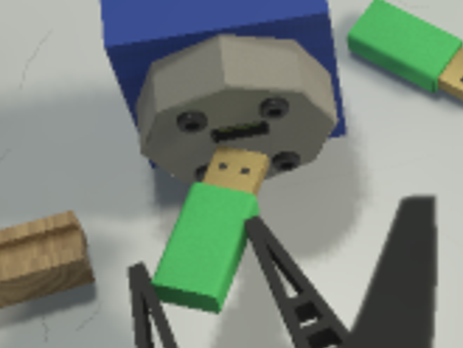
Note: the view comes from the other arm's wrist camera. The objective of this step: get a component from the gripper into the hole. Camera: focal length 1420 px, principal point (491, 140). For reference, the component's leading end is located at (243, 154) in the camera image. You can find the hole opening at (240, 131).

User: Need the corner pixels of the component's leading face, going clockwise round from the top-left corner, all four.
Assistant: (217, 144), (267, 154), (269, 165), (220, 155)
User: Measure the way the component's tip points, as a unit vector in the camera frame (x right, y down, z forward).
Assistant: [0.22, -0.79, 0.58]
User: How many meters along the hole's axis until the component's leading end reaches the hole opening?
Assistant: 0.0063 m
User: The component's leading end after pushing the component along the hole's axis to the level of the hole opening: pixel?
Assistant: (240, 131)
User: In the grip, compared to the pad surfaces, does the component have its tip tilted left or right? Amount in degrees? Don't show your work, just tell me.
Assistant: right, 38 degrees
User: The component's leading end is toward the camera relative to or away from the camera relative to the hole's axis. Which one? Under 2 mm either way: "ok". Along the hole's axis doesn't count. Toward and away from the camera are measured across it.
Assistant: ok
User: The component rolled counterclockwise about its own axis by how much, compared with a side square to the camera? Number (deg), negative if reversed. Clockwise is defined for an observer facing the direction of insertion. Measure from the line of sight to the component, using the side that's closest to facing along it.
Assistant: 19
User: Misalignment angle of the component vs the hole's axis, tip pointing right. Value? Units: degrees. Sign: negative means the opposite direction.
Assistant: 25
